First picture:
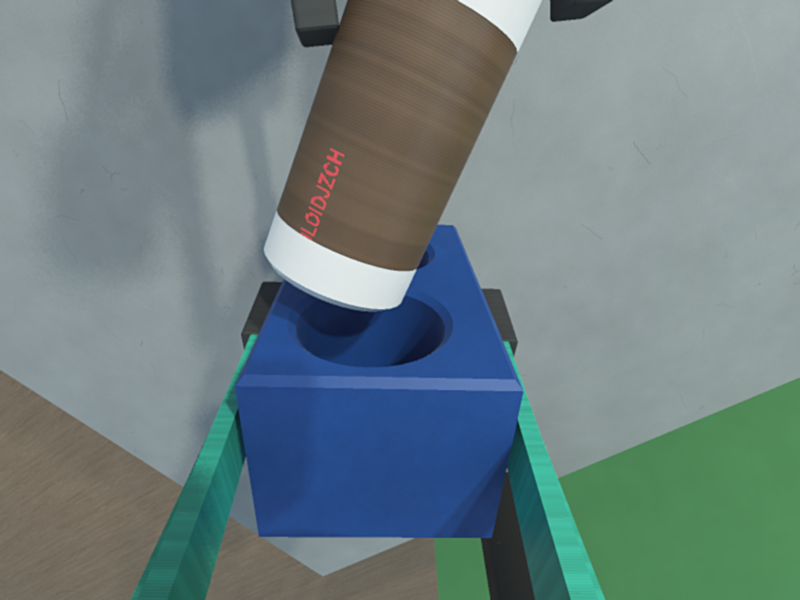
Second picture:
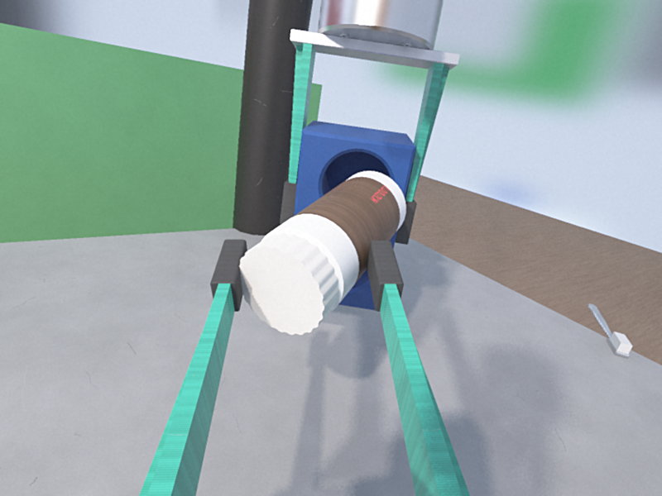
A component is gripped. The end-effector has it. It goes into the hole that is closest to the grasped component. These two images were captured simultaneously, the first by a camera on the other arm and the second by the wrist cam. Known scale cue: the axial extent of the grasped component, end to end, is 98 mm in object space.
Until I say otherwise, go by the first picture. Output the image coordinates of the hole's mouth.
[371, 318]
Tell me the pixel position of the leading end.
[333, 277]
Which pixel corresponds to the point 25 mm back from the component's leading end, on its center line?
[367, 193]
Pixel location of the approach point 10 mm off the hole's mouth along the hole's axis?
[371, 285]
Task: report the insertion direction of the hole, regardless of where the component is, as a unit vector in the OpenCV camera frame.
[-0.04, 0.88, 0.47]
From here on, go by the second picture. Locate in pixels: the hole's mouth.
[356, 187]
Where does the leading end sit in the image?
[372, 204]
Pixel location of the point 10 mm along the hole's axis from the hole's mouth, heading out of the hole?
[355, 192]
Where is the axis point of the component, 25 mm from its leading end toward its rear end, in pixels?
[355, 220]
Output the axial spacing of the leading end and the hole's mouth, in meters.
0.009
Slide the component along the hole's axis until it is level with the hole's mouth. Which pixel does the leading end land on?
[372, 199]
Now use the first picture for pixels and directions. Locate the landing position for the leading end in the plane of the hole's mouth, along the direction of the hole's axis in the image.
[334, 306]
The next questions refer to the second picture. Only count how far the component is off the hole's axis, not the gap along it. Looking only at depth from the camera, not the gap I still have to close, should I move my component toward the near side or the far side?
Toward the near side.
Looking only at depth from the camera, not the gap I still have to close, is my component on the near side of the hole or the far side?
It's on the far side.
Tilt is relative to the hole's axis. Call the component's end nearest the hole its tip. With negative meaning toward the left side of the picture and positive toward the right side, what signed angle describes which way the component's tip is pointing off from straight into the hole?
+22°
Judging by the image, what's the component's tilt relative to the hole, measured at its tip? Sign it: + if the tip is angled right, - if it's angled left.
22°
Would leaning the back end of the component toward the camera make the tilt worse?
No
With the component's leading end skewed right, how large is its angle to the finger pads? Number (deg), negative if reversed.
29
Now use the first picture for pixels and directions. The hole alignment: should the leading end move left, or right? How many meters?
0.010 m right
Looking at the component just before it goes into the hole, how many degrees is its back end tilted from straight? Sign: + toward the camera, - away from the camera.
-5°
